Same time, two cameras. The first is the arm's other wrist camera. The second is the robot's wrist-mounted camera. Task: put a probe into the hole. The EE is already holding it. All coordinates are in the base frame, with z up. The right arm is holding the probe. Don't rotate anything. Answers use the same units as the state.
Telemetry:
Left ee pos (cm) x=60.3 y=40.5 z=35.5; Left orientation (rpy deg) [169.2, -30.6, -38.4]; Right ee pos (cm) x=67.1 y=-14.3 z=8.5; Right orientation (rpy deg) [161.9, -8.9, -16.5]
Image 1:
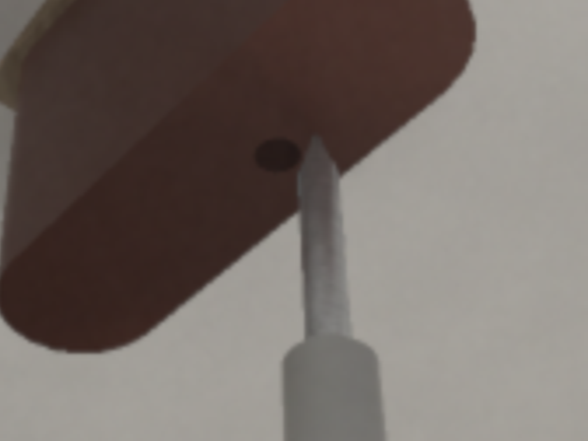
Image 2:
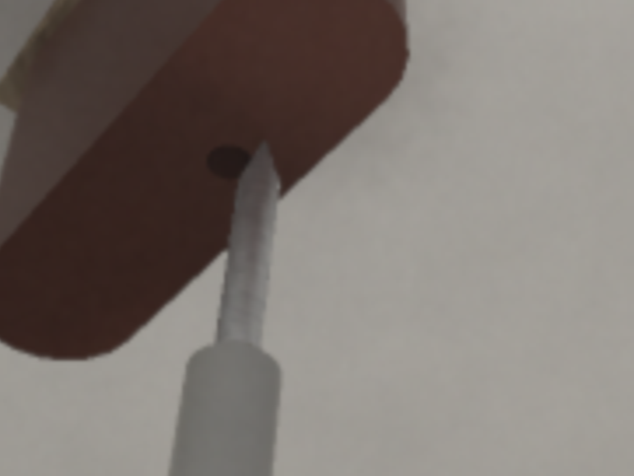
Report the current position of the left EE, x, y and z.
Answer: x=60.3 y=40.5 z=35.5
